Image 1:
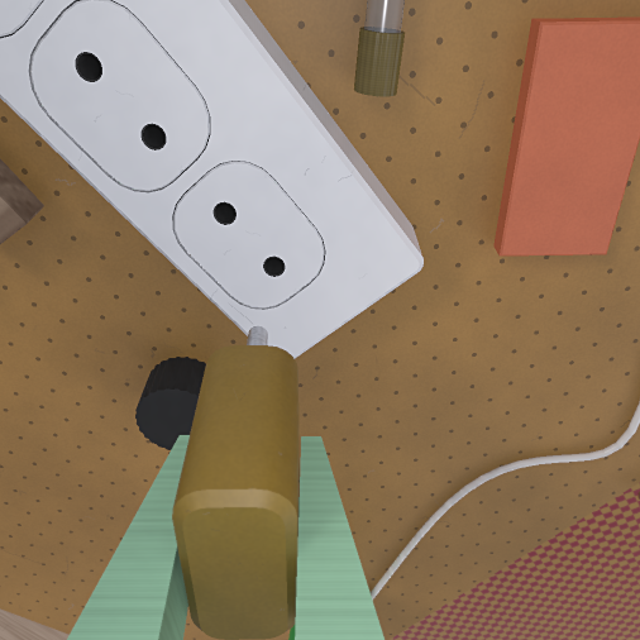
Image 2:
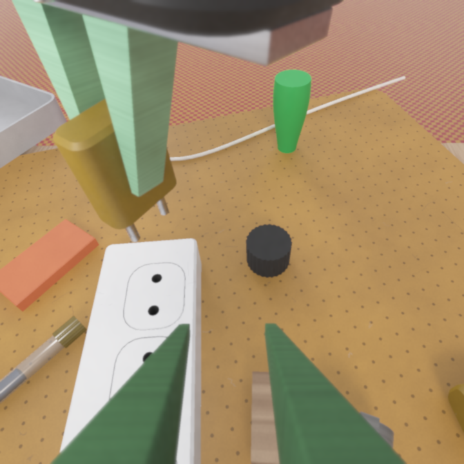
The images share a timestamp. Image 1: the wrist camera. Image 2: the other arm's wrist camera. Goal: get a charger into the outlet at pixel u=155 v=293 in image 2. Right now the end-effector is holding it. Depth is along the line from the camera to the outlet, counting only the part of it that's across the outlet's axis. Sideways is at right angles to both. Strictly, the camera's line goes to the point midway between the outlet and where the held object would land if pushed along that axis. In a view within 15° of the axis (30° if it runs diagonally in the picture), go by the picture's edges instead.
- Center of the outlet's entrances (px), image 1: x=250, y=240
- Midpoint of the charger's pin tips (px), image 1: x=260, y=369
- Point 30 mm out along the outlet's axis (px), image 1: x=238, y=293
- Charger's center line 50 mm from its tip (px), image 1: x=243, y=537
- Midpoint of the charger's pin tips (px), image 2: x=150, y=225
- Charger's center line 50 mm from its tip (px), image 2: x=112, y=134
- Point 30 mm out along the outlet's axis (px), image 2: x=140, y=262
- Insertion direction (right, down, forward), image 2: [0.05, 0.63, 0.77]
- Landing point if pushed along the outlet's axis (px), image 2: x=167, y=269
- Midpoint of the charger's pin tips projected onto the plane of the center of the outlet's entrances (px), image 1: x=270, y=291
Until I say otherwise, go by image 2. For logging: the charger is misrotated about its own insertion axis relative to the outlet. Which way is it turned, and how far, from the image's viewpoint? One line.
clockwise 40 degrees
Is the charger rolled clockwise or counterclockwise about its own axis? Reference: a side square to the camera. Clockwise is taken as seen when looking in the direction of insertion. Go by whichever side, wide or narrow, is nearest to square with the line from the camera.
Counterclockwise
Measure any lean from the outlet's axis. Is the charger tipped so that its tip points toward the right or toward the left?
Its tip points toward the right.
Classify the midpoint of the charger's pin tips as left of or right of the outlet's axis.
Right
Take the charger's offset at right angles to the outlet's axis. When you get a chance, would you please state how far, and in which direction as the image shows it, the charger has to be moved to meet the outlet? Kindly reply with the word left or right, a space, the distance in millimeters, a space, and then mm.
left 10.9 mm
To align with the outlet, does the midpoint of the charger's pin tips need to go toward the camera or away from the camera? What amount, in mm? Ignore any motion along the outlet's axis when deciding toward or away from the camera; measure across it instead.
Toward, 11.0 mm
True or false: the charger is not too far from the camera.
False
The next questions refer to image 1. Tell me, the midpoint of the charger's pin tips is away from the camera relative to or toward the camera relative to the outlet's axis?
Away
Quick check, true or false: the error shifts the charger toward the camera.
False
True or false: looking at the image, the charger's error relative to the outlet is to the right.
True
